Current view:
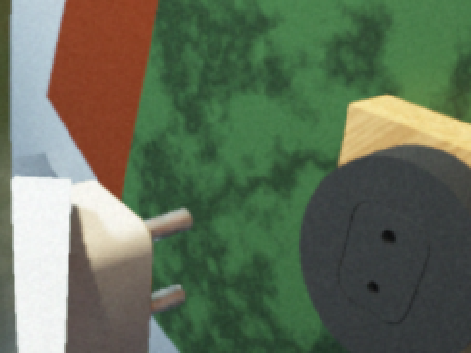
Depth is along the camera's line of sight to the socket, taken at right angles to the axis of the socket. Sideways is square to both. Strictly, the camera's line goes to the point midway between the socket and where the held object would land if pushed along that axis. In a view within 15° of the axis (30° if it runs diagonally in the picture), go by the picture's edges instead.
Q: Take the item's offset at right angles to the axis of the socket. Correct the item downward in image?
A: Yes
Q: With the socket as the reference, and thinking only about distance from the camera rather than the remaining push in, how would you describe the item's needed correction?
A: Further from the camera
